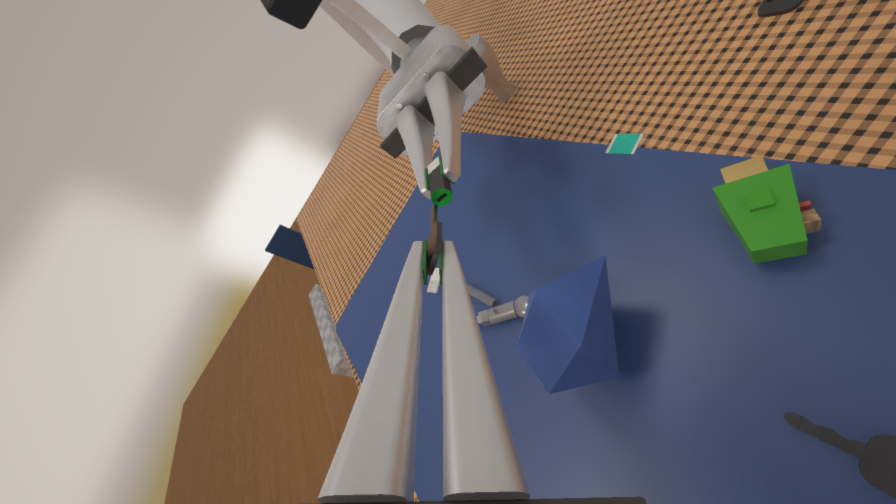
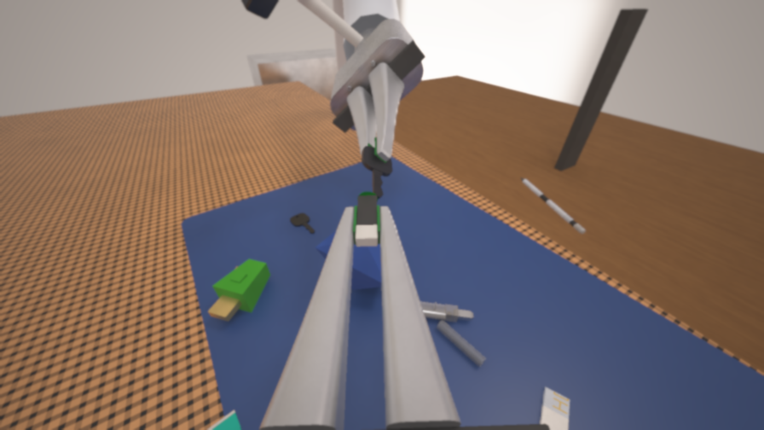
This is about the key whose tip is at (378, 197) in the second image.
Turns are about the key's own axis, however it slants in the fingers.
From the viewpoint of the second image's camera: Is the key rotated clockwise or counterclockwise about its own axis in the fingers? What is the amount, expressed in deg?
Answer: 17° counterclockwise
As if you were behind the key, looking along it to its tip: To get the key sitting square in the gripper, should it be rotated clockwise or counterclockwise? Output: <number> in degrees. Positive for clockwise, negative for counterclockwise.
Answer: -17
